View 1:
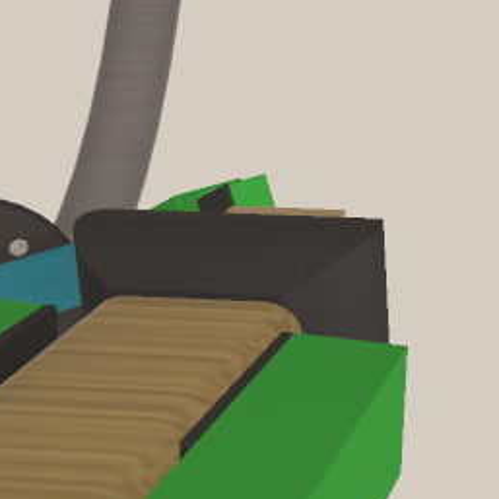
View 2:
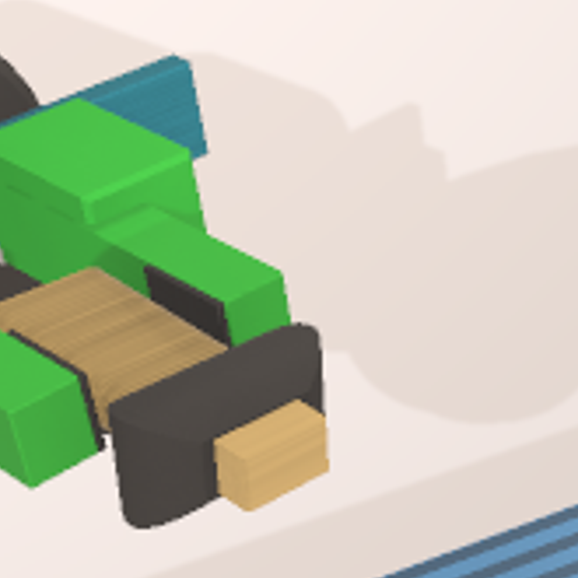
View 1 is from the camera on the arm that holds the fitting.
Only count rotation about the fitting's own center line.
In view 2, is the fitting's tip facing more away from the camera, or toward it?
toward
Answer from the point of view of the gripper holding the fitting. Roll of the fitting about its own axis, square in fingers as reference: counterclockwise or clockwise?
counterclockwise
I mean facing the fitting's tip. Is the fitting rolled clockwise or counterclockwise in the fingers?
clockwise
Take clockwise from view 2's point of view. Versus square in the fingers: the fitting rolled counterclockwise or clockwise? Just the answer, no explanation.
clockwise
